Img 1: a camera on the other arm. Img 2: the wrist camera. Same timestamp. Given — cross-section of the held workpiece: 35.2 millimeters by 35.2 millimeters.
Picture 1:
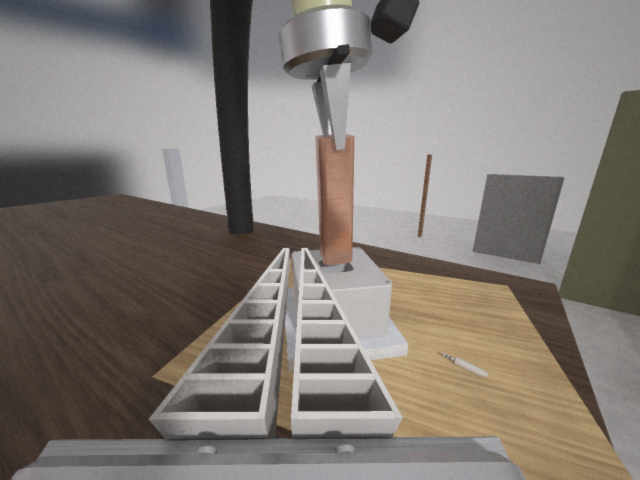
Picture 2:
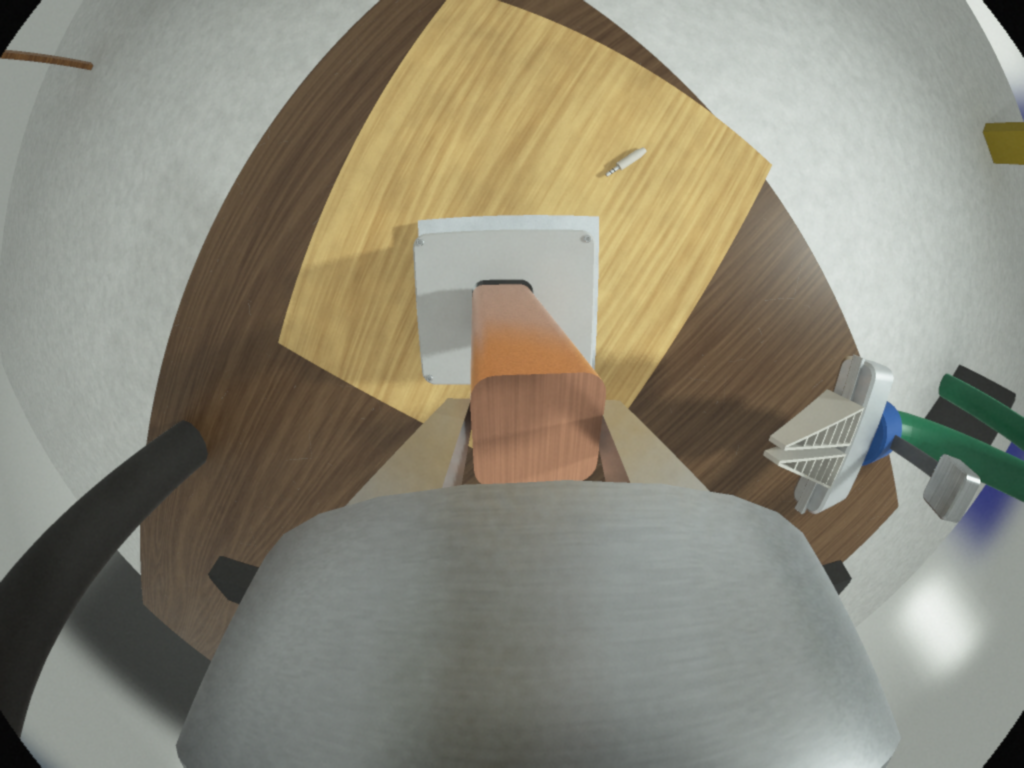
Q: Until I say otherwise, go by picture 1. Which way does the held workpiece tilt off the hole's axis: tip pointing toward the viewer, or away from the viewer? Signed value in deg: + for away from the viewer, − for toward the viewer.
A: 8
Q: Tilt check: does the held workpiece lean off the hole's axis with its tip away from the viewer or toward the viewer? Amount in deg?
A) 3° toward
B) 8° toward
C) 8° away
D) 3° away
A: C
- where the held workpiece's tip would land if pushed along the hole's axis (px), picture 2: (503,310)
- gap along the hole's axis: 11.9 mm
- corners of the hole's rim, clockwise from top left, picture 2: (471,280), (533,279), (533,339), (473,339)
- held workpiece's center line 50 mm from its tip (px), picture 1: (335,218)
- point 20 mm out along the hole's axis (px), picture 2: (500,315)
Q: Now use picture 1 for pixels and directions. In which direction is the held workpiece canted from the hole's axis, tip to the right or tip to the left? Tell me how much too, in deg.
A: right, 2°
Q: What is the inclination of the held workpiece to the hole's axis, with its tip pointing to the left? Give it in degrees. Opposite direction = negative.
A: -2
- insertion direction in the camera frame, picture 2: [0.04, -0.35, 0.93]
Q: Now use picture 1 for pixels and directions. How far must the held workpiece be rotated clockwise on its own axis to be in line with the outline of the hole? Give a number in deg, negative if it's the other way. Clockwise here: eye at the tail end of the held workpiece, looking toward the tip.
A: -1
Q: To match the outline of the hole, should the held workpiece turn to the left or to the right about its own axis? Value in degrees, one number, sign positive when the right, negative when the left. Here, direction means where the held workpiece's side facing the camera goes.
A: 1
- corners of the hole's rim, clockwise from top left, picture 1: (317,260), (346,258), (355,271), (323,273)
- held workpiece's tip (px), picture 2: (501,313)
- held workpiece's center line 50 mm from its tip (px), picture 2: (509,337)
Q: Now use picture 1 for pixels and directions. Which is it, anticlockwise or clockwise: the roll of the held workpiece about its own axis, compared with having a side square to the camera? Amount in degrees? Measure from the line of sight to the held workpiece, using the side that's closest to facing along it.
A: anticlockwise, 12°
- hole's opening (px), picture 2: (502,309)
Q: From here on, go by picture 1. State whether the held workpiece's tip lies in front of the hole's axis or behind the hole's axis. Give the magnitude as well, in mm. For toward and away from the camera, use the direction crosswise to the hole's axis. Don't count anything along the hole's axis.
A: in front, 0.1 mm
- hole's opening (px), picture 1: (335,265)
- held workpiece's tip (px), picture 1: (335,256)
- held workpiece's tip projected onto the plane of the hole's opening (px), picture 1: (335,265)
